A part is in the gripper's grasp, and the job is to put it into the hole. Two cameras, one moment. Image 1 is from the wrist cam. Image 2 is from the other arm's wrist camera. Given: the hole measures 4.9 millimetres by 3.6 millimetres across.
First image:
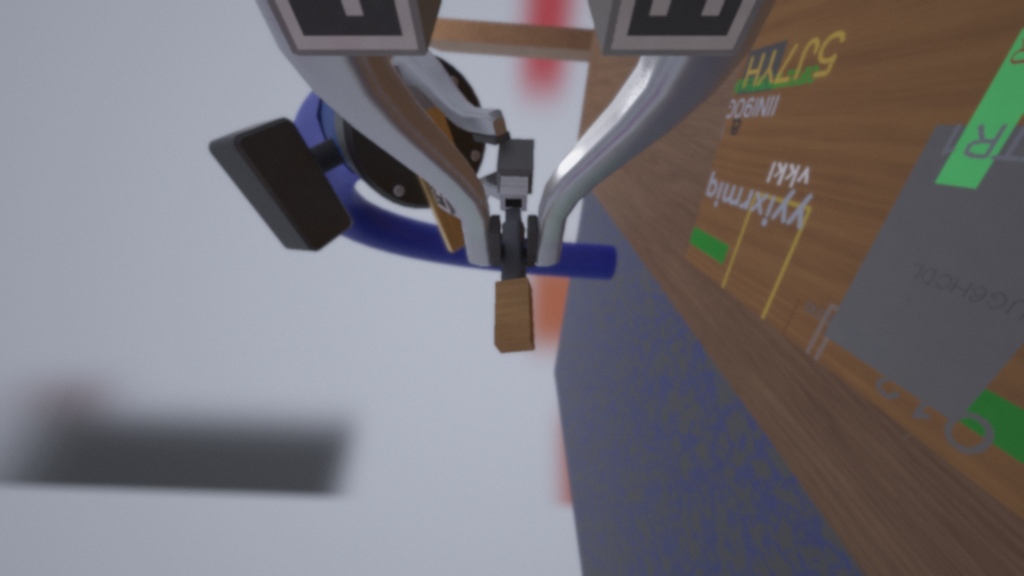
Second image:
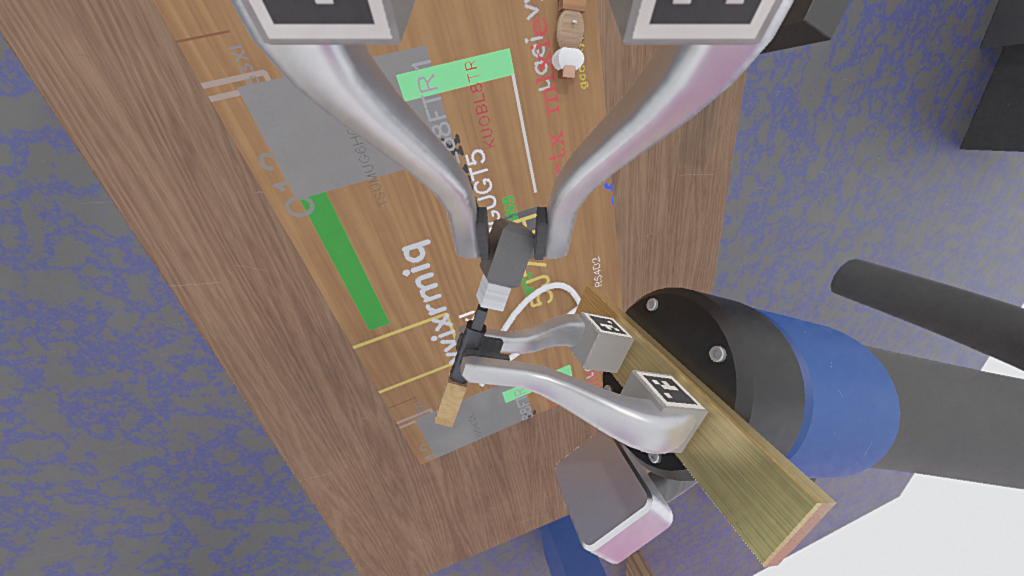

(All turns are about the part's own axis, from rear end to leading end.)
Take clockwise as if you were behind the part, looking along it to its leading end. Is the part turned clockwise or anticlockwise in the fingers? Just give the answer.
Anticlockwise
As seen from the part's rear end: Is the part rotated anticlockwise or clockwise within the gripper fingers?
Anticlockwise
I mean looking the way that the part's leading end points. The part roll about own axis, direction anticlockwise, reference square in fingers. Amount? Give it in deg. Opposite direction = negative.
13
